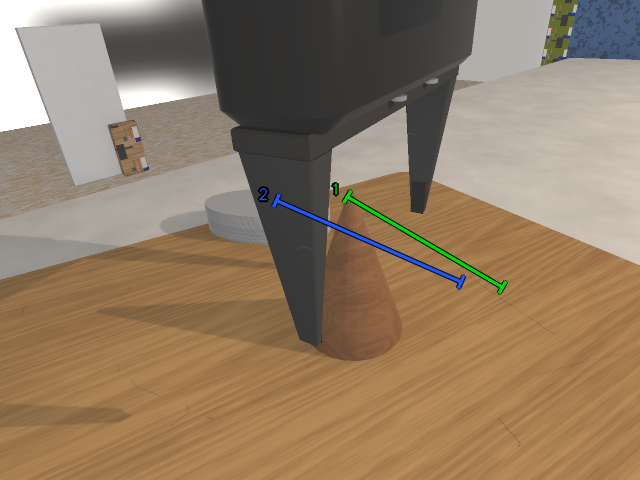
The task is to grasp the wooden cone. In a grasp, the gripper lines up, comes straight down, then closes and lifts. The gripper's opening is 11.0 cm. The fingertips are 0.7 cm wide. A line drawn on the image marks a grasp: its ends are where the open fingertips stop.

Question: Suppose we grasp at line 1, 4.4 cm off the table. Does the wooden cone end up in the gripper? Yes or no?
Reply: No
